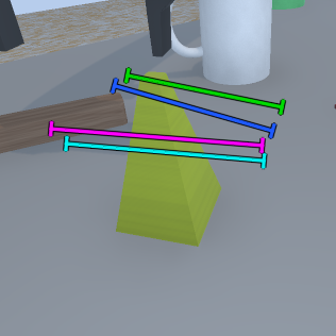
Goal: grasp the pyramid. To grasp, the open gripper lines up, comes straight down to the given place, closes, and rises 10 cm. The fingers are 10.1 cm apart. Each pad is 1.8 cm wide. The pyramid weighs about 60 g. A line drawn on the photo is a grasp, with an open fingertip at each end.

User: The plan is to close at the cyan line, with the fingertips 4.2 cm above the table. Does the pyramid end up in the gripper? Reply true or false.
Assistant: true
